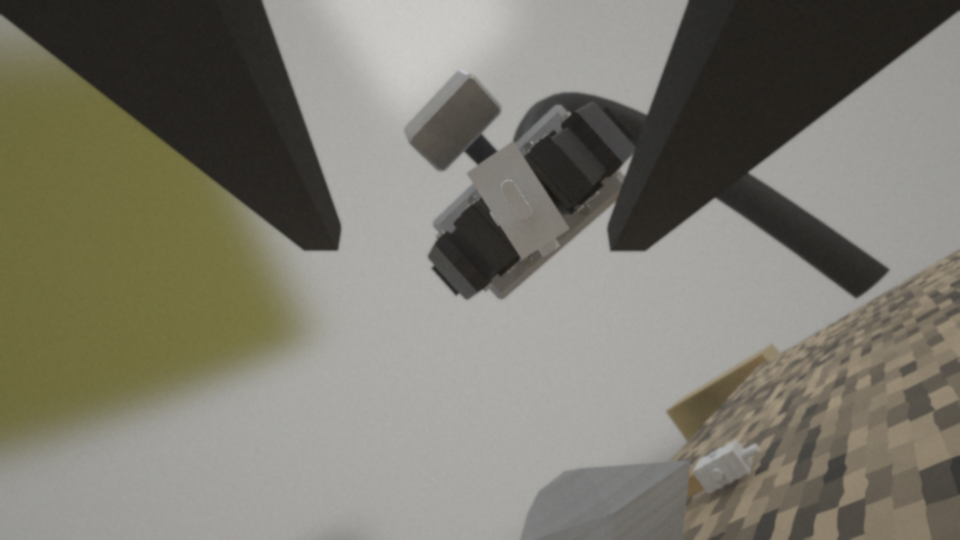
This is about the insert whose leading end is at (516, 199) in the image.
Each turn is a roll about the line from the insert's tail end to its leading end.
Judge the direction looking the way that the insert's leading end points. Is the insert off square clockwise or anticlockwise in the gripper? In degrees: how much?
9 deg anticlockwise

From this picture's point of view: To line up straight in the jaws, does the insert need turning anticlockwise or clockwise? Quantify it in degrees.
9 deg anticlockwise
